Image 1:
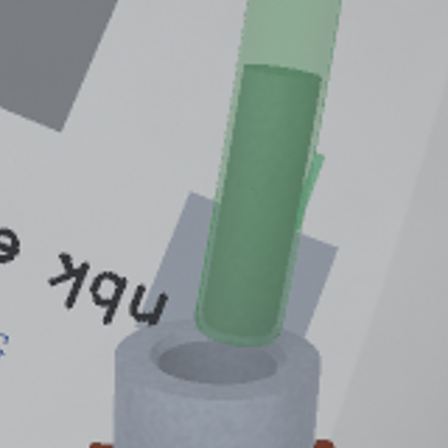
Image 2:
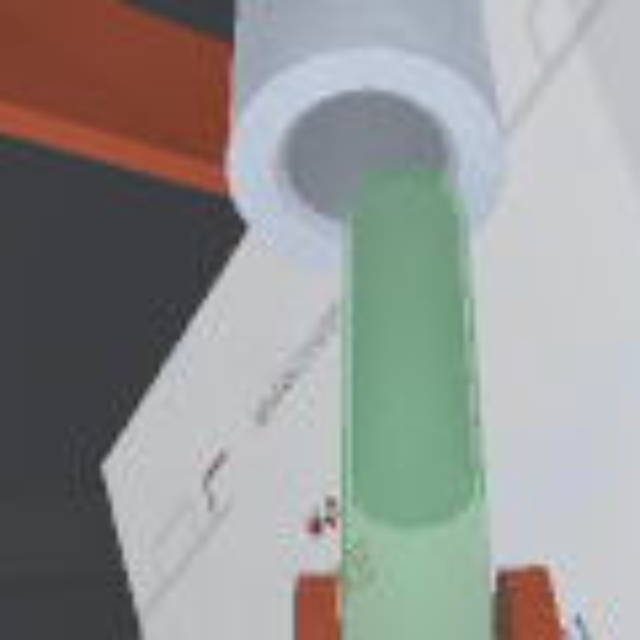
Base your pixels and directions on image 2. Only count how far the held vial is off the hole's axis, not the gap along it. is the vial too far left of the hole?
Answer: no
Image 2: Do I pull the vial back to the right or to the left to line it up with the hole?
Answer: left
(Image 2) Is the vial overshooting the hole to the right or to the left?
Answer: right
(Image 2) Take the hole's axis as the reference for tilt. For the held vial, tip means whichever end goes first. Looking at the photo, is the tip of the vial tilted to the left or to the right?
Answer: To the right.
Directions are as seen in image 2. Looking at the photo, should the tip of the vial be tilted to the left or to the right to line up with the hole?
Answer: To the left.
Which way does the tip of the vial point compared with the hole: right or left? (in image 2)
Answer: Right
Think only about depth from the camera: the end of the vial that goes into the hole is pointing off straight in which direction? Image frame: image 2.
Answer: Toward the camera
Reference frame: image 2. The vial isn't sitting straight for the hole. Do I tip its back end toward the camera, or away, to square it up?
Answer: Toward
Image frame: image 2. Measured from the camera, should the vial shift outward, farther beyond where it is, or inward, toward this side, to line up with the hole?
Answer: Inward
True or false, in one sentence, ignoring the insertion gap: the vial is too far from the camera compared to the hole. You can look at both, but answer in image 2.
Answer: True, it is too far from the camera.
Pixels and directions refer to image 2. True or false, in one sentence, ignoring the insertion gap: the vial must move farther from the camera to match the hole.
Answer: False, it must not move farther from the camera.
